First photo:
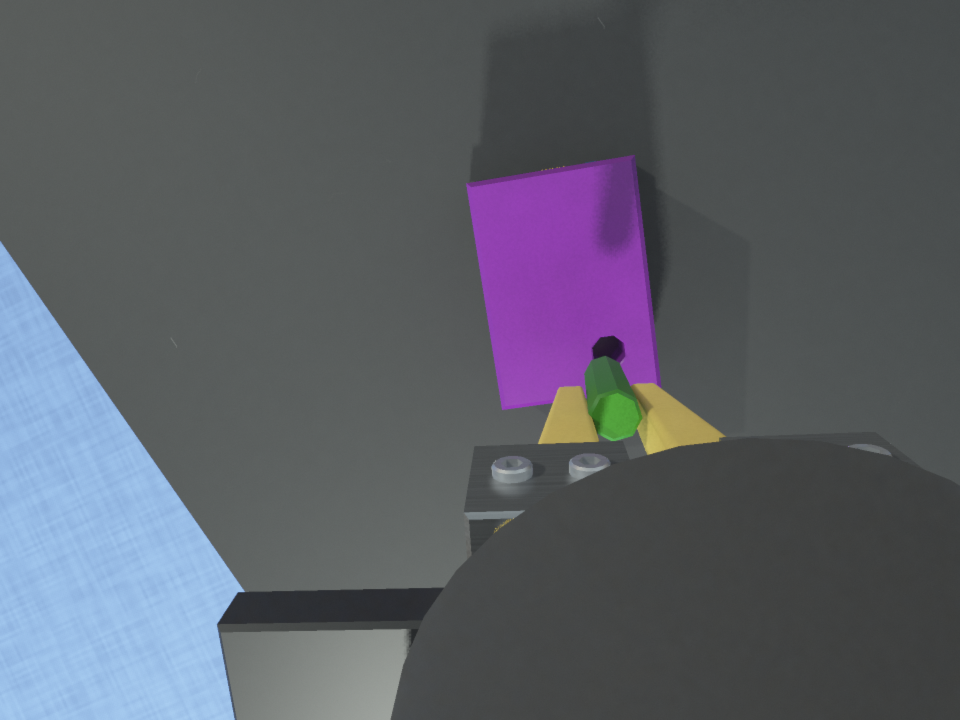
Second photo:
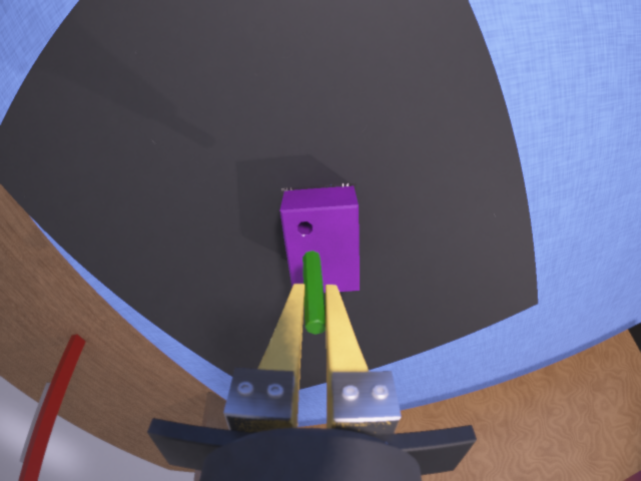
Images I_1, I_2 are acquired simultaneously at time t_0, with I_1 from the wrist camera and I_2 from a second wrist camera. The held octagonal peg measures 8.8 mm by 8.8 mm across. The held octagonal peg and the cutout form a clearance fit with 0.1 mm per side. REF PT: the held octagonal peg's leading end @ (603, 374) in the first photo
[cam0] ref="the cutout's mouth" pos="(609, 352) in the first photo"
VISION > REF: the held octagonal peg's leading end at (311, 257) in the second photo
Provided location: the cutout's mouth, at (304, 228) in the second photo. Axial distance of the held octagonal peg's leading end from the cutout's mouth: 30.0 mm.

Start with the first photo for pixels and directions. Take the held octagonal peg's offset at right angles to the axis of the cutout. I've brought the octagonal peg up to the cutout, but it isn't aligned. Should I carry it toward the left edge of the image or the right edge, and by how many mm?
The right edge, 4.5 mm
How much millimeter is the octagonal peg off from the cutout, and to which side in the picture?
4.5 mm to the left
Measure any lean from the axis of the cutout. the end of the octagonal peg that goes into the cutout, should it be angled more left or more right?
left
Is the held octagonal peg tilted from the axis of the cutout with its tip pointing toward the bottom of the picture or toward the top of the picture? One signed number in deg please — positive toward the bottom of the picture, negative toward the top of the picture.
4
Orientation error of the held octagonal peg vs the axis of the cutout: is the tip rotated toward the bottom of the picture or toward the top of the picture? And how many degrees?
down, 4°
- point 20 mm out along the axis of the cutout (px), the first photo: (617, 366)
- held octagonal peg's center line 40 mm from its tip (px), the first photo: (612, 406)
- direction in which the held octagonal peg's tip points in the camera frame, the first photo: [0.13, -0.13, 0.98]
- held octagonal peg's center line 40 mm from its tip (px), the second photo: (315, 313)
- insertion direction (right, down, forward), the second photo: [-0.01, -0.52, 0.85]
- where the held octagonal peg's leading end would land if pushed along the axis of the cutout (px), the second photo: (312, 229)
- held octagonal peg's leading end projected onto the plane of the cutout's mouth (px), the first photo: (592, 352)
